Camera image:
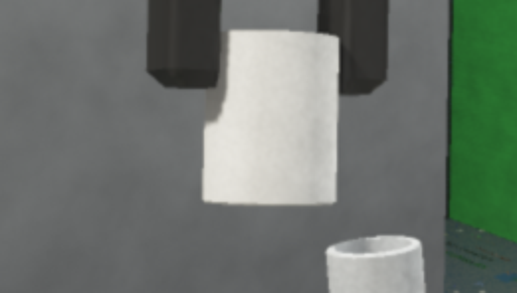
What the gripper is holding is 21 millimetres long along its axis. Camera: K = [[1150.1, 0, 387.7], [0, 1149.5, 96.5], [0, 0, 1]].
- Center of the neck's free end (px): [373, 245]
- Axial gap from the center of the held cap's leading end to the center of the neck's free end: 5.7 mm
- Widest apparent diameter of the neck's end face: 95 px
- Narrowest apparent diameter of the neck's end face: 18 px
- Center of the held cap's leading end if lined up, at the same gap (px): [369, 200]
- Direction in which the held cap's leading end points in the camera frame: [-0.02, 1.00, -0.05]
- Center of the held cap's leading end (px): [269, 202]

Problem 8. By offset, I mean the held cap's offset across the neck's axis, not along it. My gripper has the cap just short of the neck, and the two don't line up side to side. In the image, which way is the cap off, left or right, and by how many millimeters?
Left, 12.6 mm

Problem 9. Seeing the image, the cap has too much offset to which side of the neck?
The left

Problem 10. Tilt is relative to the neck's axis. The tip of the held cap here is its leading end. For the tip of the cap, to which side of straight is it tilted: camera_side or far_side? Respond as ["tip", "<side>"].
["tip", "camera_side"]
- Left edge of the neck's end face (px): [326, 250]

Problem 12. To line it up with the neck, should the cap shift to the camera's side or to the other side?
the camera's side
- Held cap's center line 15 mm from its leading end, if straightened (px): [259, 86]
